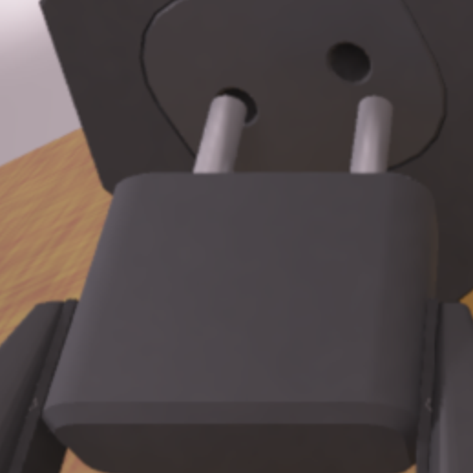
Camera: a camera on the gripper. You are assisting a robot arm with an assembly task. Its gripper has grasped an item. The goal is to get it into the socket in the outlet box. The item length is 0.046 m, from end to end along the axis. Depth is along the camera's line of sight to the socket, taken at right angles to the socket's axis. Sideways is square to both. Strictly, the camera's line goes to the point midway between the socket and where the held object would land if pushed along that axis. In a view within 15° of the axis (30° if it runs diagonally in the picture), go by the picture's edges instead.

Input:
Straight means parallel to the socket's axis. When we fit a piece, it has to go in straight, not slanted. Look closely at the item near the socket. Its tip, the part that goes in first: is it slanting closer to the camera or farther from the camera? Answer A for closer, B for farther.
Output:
A
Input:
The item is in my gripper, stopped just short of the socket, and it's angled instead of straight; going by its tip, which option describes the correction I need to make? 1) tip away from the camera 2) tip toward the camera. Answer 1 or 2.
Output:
1
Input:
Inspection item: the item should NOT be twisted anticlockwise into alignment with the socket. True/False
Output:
False
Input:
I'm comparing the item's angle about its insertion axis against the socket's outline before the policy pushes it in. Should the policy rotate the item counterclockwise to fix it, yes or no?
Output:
Yes.
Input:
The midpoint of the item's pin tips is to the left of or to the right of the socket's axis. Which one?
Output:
Right
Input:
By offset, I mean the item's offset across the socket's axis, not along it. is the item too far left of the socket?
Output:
no
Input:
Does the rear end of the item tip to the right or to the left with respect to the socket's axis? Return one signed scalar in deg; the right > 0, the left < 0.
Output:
19
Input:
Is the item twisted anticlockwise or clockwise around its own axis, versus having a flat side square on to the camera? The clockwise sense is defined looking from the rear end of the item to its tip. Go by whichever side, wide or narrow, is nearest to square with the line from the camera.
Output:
Anticlockwise
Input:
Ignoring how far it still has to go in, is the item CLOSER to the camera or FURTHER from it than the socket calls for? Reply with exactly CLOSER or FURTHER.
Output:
CLOSER
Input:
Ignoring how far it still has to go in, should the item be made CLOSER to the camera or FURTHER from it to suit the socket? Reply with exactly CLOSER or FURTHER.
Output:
FURTHER
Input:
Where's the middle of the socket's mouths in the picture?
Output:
(291, 86)
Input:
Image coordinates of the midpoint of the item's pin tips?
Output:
(303, 104)
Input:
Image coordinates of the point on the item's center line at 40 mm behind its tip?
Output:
(250, 391)
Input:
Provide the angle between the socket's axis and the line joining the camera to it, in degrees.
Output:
35°
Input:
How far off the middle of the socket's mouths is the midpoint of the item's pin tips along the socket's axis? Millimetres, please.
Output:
7.0 mm
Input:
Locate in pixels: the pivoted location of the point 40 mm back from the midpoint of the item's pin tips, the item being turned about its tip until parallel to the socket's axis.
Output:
(158, 304)
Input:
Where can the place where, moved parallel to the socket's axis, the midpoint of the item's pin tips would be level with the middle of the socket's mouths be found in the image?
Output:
(320, 80)
